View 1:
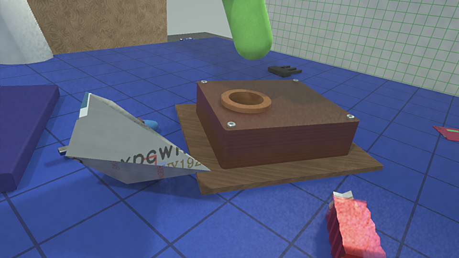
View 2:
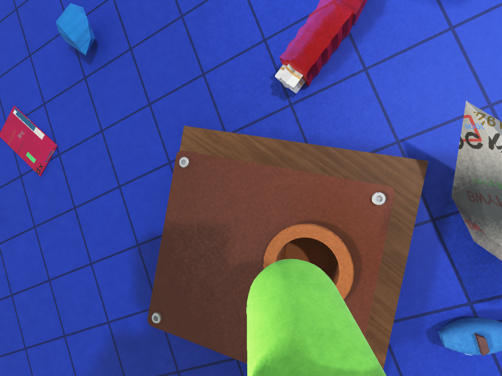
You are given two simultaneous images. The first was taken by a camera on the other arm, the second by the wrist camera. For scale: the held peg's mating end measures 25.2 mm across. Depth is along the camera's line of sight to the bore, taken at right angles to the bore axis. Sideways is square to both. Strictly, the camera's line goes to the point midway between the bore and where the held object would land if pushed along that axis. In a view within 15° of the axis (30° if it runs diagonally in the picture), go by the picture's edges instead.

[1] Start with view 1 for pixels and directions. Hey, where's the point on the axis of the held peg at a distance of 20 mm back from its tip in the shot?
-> [250, 28]
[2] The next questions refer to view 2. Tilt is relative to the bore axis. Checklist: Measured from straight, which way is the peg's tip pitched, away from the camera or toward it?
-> The tip is pitched 6° toward the camera.
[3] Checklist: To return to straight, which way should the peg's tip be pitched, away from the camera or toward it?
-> The tip should be pitched 6° away from the camera.
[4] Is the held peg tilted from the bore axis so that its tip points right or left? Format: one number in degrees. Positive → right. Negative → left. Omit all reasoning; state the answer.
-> -21
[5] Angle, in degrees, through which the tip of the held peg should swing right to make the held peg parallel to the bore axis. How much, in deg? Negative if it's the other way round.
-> +21
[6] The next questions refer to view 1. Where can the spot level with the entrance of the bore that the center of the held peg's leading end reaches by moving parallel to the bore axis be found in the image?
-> [252, 99]
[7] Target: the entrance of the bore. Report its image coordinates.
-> [246, 98]
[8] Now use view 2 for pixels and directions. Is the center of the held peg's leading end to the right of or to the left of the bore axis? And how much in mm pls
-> 4.3 mm left
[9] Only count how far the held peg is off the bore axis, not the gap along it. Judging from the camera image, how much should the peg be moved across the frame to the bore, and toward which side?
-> 4.3 mm toward the right
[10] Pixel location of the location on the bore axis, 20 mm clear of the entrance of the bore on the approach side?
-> [300, 284]
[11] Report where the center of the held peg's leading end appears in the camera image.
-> [286, 281]
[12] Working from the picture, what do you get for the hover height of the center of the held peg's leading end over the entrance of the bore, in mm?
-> 29.3
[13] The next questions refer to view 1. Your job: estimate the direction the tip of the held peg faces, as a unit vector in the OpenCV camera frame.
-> [0.29, 0.87, 0.40]
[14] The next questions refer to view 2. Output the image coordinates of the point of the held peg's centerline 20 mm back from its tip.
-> [298, 326]
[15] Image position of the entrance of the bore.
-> [306, 269]
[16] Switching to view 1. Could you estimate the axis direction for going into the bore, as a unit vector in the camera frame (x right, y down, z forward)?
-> [-0.08, 0.88, 0.47]
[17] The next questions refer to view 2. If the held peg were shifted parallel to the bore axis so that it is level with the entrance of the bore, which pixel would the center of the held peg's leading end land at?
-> [298, 259]
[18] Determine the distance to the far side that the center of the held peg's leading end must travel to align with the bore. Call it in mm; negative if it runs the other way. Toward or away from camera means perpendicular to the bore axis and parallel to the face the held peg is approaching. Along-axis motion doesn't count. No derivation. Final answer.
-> +2.0
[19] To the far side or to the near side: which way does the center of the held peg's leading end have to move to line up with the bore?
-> far side
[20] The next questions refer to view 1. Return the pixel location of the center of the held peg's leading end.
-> [258, 58]
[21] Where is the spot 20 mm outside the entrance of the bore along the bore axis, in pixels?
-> [249, 71]
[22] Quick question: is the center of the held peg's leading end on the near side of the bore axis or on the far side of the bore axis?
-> near side
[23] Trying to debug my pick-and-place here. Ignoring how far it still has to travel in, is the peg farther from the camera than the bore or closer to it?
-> Closer
